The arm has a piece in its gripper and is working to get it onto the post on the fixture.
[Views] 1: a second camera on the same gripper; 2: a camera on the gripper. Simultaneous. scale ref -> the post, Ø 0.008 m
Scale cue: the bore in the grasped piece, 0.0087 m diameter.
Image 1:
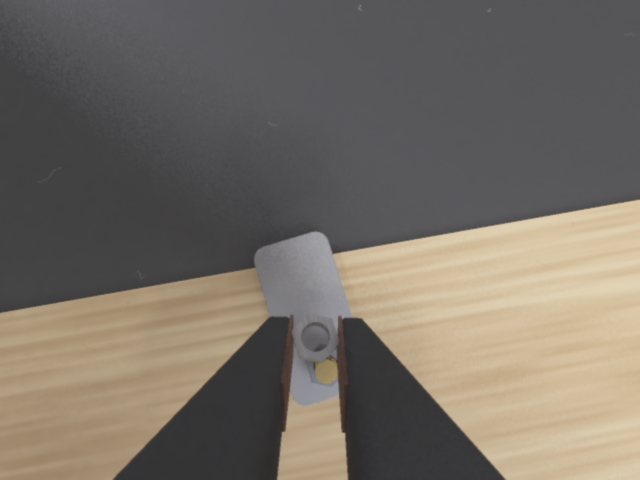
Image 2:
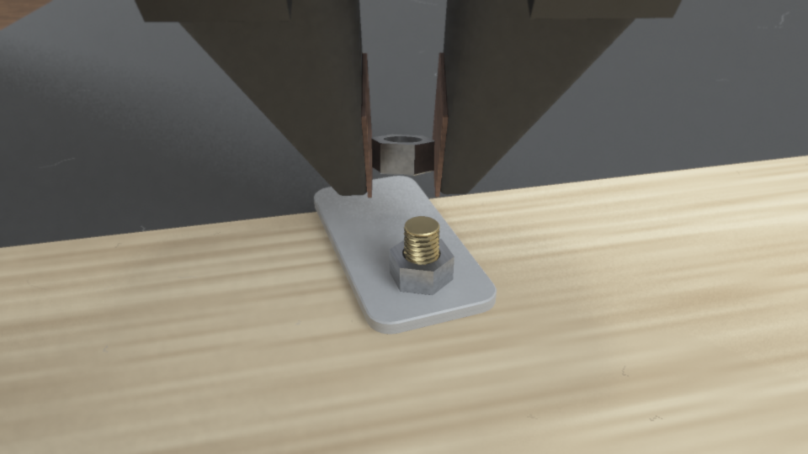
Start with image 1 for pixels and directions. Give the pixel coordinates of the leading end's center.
(314, 339)
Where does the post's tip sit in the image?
(326, 371)
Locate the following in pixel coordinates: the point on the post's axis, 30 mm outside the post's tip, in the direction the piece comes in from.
(329, 398)
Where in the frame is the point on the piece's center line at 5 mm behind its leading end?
(315, 337)
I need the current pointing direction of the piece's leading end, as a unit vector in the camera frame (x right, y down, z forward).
[-0.05, 0.41, 0.91]
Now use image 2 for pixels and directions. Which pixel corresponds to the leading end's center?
(402, 169)
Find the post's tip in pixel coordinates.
(421, 224)
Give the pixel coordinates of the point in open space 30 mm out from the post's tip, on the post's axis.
(423, 93)
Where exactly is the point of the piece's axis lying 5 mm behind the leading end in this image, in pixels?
(402, 147)
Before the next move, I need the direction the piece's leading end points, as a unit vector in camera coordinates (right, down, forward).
[-0.02, 0.96, 0.29]
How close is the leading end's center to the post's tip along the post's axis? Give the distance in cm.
0.78 cm
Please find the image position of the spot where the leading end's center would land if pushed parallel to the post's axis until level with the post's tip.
(402, 199)
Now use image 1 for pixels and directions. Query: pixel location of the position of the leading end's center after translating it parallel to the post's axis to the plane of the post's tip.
(314, 336)
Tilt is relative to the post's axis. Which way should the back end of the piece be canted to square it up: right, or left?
It should be canted left.
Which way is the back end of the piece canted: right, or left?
It's canted right.
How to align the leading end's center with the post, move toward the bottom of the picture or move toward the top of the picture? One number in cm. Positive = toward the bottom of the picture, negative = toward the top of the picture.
1.12
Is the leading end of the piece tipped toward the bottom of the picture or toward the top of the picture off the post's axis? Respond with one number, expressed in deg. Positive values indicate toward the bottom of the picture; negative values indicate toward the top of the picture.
16
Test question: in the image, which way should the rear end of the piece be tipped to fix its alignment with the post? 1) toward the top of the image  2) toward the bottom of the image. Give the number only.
2
